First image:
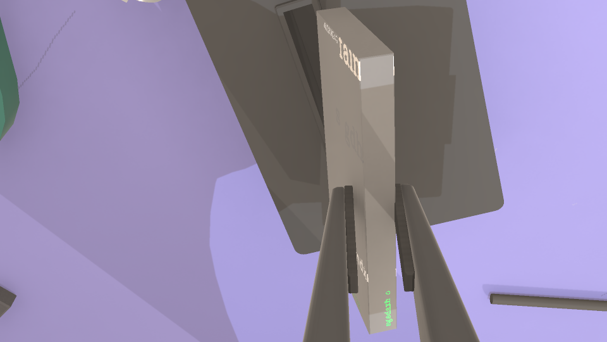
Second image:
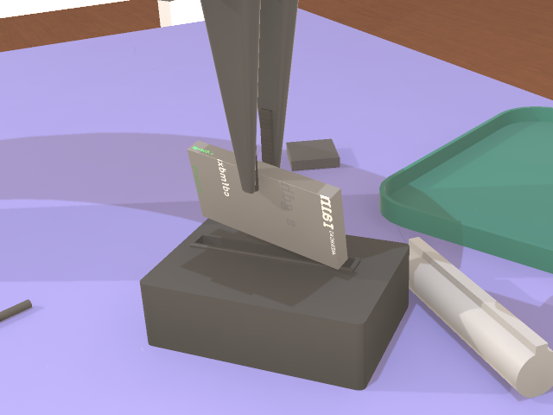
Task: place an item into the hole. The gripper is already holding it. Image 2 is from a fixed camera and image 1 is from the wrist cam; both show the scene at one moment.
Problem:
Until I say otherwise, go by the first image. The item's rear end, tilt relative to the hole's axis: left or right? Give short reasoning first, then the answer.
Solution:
Leading end at [338, 140]
30 mm back along its center line: [372, 197]
If it were straight, that would be at [340, 211]
The difference has a component of 32.5 px right
At about 4.54 px/mm, that's 32.5 / 4.54 = 7.2 mm
Its rear end leans asin(7.2 / 30) = 14° that way, so its leading end points left
Final answer: Right

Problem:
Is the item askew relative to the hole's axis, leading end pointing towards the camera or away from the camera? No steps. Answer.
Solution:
Away

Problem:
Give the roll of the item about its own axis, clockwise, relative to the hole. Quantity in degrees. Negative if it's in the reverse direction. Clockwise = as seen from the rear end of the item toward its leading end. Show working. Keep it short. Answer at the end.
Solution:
Across its leading end, its midline runs from [325, 142] to [350, 138]
Matched to the hole, that would run from [325, 145] to [350, 135]
So it's rolled about 14° clockwise
Final answer: 14

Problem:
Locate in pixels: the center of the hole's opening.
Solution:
[338, 127]

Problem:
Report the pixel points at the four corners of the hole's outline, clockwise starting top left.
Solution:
[283, 12], [312, 3], [383, 221], [359, 227]

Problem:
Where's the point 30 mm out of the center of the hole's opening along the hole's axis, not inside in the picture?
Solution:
[340, 194]

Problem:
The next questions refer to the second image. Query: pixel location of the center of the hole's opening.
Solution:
[272, 250]

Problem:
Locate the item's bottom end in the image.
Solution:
[272, 236]

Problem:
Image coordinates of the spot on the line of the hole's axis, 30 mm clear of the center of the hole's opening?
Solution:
[268, 183]

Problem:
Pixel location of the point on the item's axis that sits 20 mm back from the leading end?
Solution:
[265, 198]

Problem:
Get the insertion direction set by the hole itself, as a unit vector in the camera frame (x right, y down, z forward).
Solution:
[0.05, 0.91, 0.42]

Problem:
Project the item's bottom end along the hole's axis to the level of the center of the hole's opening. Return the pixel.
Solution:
[272, 250]

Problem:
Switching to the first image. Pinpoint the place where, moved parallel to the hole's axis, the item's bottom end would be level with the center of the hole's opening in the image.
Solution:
[337, 127]

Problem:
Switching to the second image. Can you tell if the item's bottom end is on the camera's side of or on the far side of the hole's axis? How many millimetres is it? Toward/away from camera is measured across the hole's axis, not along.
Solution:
0.2 mm to the far side

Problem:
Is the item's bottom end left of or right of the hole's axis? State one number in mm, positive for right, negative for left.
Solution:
0.0

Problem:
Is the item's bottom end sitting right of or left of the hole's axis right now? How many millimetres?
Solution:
0.0 mm
